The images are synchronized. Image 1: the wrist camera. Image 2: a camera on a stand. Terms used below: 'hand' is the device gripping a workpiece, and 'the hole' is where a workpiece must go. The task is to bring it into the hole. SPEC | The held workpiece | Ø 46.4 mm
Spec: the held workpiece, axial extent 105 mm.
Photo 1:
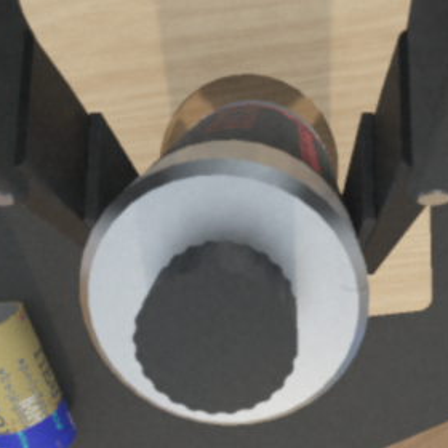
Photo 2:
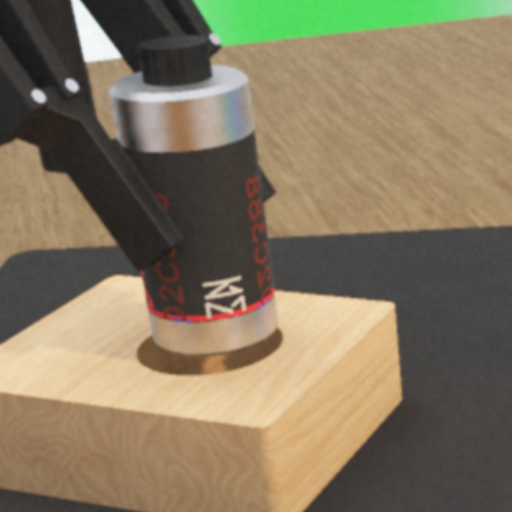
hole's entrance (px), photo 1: (249, 170)
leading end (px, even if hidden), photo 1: (254, 181)
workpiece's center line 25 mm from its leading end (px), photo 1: (249, 202)
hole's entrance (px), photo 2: (210, 344)
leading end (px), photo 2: (216, 332)
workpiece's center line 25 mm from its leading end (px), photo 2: (206, 269)
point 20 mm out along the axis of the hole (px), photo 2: (202, 294)
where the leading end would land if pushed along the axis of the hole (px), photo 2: (218, 343)
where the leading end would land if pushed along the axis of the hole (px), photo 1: (255, 178)
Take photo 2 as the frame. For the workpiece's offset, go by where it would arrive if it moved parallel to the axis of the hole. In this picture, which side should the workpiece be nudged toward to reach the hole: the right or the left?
It should be nudged toward the left.
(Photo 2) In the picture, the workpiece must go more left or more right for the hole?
More left
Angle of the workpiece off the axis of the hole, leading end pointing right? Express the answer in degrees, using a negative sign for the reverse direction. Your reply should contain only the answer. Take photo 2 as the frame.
0
